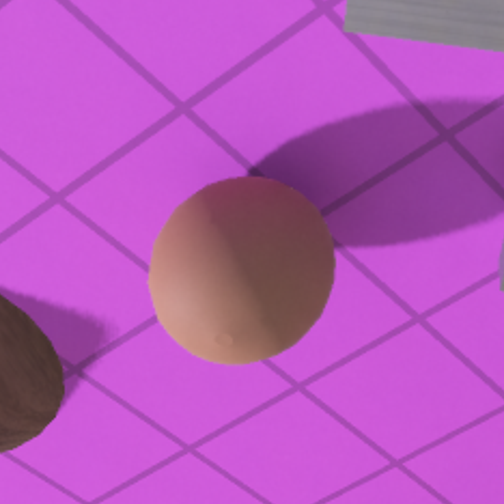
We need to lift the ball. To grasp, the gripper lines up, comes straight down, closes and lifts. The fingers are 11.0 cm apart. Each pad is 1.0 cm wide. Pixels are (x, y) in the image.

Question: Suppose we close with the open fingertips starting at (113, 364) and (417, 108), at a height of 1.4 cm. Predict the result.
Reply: It's held firmly, and lifts cleanly.
